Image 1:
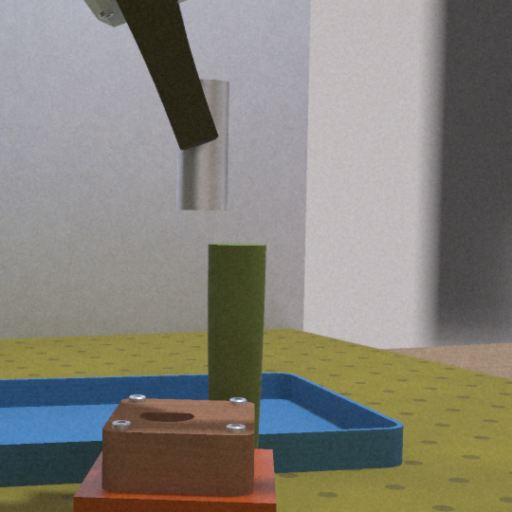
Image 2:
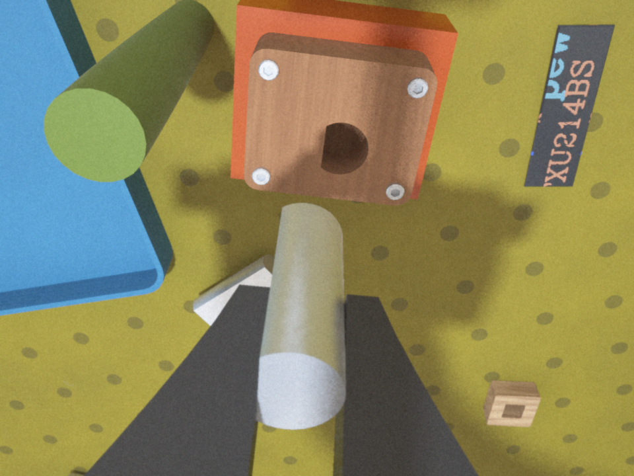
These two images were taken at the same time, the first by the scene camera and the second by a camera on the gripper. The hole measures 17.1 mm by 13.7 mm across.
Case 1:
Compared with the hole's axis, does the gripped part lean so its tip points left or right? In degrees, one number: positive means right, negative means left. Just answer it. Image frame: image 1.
0

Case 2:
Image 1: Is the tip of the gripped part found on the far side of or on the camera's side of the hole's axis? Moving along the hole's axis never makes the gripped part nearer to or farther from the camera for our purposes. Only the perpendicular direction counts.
far side
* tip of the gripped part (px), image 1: (201, 210)
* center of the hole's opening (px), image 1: (166, 416)
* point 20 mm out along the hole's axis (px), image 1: (167, 352)
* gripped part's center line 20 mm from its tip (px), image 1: (203, 146)
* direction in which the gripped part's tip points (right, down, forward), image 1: [-0.02, 1.00, 0.05]
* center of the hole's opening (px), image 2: (340, 149)
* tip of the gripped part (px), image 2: (302, 237)
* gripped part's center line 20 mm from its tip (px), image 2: (297, 301)
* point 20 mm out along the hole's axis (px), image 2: (340, 180)
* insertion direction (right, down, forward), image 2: [0.03, -0.55, 0.83]
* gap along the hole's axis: 64 mm
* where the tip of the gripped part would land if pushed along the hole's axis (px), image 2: (313, 116)
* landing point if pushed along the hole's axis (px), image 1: (198, 411)
